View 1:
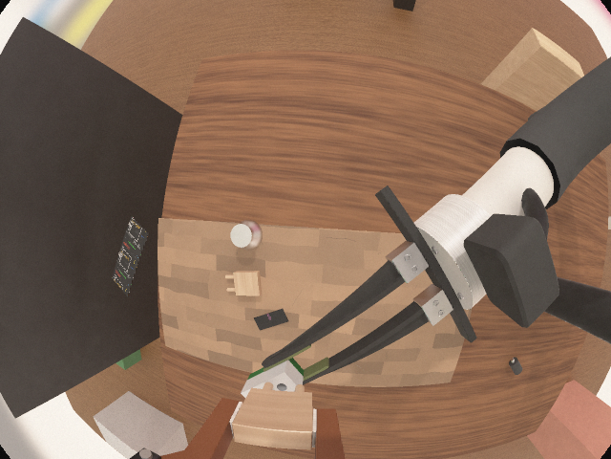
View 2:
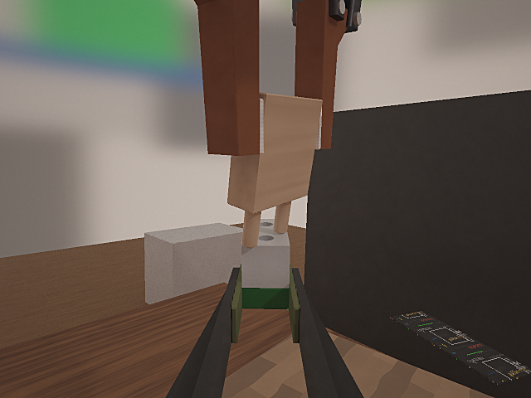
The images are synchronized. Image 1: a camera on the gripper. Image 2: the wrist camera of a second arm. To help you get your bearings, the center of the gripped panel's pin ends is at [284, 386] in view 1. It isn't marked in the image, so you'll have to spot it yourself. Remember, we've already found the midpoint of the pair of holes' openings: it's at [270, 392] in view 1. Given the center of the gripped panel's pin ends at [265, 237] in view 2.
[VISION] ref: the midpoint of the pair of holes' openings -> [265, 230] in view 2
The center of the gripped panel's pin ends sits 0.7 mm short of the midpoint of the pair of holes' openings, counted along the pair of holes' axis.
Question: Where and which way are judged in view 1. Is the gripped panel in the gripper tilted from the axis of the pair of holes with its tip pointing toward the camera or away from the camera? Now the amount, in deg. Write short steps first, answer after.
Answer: If it were straight, the gripped panel would be seen about 38° from end-on
It's seen about 29° from end-on
Its tail end leans 38 - 29 = 9° toward the camera, so its tip points away from the camera
=> 9° away

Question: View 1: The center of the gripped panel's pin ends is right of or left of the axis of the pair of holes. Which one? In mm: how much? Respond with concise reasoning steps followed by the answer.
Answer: Tip at [284, 386], pair of holes at [270, 392]
Gap along the axis ≈ 0.7 mm
Pushed straight in, it lands at [284, 386]
Its miss has a component of 12.2 px right
Scale that way ≈ 1.67 px/mm
Offset = 12.2 / 1.67 = 7.3 mm
=> 7.3 mm right

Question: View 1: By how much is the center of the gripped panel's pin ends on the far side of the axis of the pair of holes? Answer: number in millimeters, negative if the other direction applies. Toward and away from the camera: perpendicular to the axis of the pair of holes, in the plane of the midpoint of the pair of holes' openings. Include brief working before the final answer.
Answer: View 1: tip at [284, 386], pair of holes at [270, 392]
View 2: tip at [265, 237], pair of holes at [265, 230]
Let g be the gap along the axis, d the offset away from view 1's camera, and s the offset to the right in view 1
s ≈ 7.3 mm
In view 1 it looks -6.2 mm out along the axis: 0.65 g + 0.76 d - 0.03 s = -6.2
In view 2 it looks -2.7 mm out along the axis: 0.95 g + 0.23 d - 0.19 s = -2.7
Solving: g = 0.7 mm, d = -8.4 mm
=> -8.4

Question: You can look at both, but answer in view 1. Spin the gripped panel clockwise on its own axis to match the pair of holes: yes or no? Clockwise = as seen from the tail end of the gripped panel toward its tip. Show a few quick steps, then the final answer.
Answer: Across its tip, its midline runs from [264, 385] to [304, 387]
Matched to the pair of holes, that would run from [268, 395] to [300, 377]
So it's rolled about 37° clockwise
=> No

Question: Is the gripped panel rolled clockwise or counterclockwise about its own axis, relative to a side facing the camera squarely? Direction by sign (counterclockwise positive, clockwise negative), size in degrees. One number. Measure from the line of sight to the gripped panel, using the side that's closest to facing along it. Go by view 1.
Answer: 11
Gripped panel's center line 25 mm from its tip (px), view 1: [279, 408]
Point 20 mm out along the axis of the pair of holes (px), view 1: [263, 413]
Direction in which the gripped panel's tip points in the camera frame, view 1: [0.02, 0.18, 0.98]
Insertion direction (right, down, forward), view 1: [0.05, 0.03, 1.00]
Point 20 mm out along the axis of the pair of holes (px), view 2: [266, 181]
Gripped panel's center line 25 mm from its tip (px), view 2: [273, 171]
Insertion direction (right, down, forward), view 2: [0.00, 0.98, 0.20]
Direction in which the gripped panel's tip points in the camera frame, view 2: [-0.11, 0.94, 0.31]
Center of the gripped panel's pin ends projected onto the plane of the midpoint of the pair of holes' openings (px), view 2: [265, 239]

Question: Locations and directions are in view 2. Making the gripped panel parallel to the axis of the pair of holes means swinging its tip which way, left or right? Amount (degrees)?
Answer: 6° right

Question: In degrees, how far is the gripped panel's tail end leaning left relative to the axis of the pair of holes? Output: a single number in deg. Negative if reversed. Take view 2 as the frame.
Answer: -6

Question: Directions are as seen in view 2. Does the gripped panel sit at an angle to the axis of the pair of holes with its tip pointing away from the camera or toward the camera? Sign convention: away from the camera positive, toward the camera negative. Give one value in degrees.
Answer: 6

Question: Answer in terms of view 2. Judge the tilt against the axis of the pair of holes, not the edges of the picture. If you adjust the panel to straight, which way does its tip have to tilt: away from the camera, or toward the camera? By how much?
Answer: Toward the camera, 6 degrees

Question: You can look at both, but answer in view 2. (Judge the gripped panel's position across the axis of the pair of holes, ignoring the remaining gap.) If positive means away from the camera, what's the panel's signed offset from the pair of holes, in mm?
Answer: -11.1 mm

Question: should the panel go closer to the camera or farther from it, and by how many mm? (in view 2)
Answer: farther from the camera, 11.1 mm
